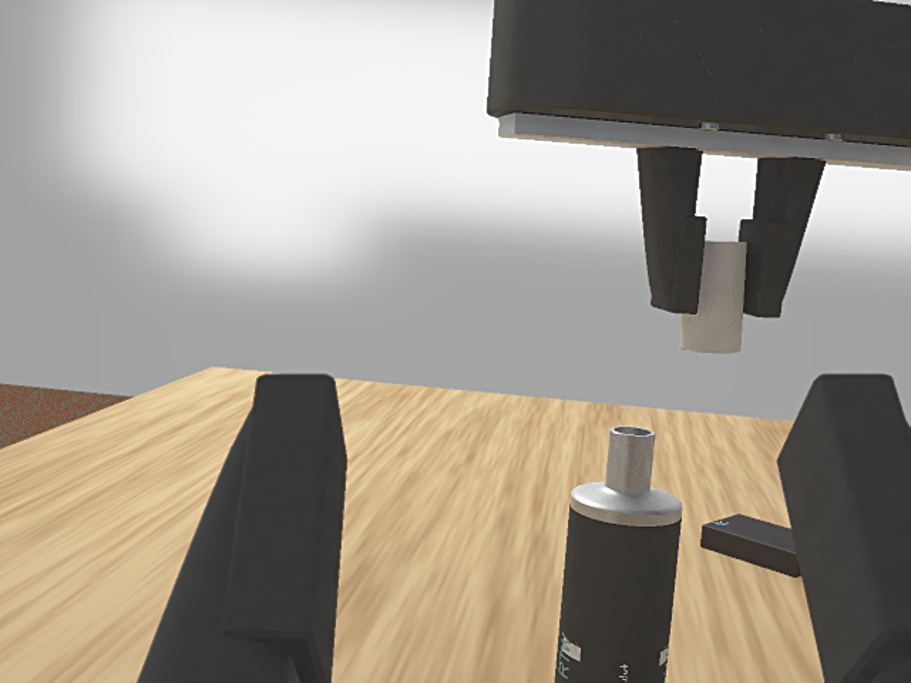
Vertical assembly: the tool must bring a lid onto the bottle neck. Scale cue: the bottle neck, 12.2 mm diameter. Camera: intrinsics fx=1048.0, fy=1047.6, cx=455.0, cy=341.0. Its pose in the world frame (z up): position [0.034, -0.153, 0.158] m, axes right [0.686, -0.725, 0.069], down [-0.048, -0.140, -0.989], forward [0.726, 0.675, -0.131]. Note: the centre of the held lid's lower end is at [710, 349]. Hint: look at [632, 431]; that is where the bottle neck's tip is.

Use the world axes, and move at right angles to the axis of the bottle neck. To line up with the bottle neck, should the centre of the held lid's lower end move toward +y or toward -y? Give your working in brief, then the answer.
Move to the right ≈ -18.6 mm, along [0.51, -0.86, 0.00]
Move away from the viewer ≈ -20.5 mm, along [0.86, 0.51, 0.00]
y: -18.6 × -0.86 + -20.5 × 0.51 = 5.5 mm
Final answer: +y
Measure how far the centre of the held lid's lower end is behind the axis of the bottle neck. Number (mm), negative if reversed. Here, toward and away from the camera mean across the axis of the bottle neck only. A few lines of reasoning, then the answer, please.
Leading end at [710, 349], bottle neck at [632, 431]
Gap along the axis ≈ 21.4 mm
Pushed straight on, it lands at [702, 424]
Its miss has a component of 14.4 px away from the viewer
Scale that way ≈ 0.7 px/mm
Offset = 14.4 / 0.7 = 20.6 mm
Final answer: 20.6
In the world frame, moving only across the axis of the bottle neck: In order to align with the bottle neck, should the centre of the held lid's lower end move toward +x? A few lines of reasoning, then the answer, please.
Move to the right ≈ -18.6 mm, along [0.51, -0.86, 0.00]
Move away from the viewer ≈ -20.5 mm, along [0.86, 0.51, 0.00]
x: -18.6 × 0.51 + -20.5 × 0.86 = -27.1 mm
Final answer: no
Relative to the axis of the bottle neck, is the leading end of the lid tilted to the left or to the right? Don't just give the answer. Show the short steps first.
Leading end at [710, 349]
30 mm back along its center line: [715, 242]
If it were straight, that would be at [721, 243]
The difference has a component of 5.4 px to the left
At about 3.7 px/mm, that's 5.4 / 3.7 = 1.5 mm
Its rear end leans asin(1.5 / 30) = 3° that way, so its leading end points to the right
Final answer: right
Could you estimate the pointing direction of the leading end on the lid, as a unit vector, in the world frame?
[0.02, -0.05, -1.00]
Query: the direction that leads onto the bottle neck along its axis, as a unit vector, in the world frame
[0.00, 0.00, -1.00]
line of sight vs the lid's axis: 84°
